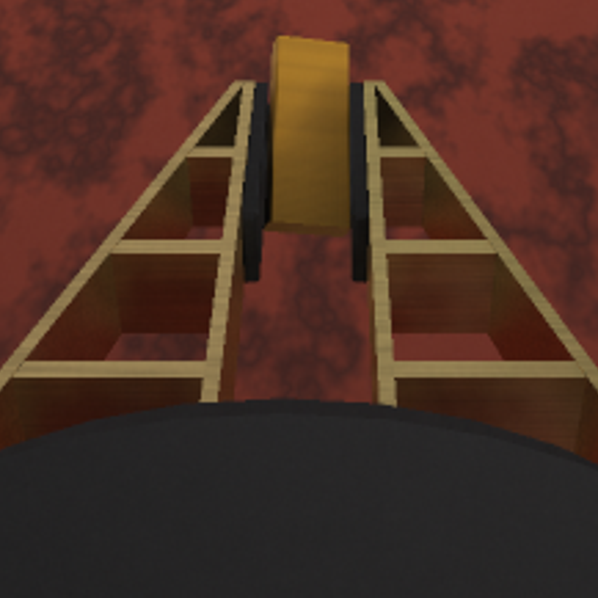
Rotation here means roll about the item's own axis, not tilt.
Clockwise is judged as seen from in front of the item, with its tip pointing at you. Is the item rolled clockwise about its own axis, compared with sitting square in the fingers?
no
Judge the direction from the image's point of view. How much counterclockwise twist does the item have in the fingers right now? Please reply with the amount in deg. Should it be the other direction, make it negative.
-15
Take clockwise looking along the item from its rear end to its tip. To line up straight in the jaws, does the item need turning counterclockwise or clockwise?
counterclockwise
